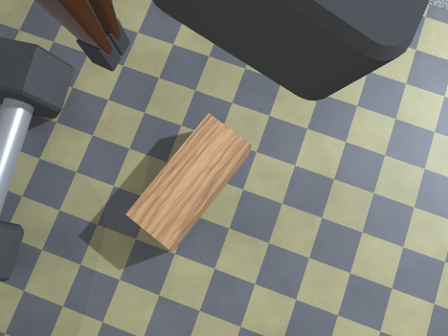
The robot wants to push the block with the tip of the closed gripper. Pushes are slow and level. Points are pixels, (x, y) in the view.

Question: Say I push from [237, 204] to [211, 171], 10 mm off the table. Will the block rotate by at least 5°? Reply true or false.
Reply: true
